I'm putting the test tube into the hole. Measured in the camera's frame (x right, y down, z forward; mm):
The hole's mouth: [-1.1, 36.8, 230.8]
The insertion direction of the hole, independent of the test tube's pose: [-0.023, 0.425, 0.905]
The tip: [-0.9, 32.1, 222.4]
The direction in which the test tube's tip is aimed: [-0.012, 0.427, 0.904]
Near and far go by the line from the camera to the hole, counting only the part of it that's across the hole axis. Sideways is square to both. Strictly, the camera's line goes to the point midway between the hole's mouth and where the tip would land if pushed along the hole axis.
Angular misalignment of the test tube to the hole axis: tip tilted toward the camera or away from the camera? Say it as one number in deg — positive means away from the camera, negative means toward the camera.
0
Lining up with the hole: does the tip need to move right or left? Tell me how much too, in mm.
right, 0.1 mm
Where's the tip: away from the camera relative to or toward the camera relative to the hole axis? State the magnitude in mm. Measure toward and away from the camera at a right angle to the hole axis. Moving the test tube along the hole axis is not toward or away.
away, 0.6 mm
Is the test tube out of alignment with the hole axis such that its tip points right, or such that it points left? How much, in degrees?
right, 1 deg
